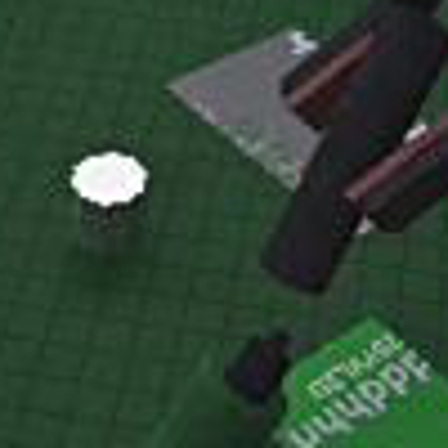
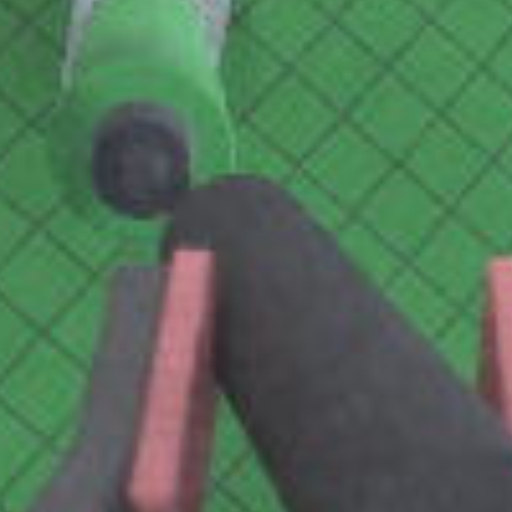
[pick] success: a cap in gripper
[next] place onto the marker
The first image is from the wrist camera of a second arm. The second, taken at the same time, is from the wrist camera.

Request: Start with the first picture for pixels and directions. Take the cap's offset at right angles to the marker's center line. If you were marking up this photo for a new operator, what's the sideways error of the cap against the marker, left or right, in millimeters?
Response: Left, 4.8 mm
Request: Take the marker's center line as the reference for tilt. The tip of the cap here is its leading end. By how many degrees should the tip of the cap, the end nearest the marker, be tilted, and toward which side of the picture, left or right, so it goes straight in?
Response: 7° to the left
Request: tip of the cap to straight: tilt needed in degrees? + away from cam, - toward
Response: +7°
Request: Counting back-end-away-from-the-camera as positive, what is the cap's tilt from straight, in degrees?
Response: 7 degrees
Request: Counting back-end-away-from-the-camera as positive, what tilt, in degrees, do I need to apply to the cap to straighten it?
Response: -7 degrees
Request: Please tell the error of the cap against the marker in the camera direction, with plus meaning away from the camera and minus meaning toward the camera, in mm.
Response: +7.4 mm
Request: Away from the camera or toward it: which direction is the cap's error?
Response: Away from the camera.
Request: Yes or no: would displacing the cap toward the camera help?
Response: Yes
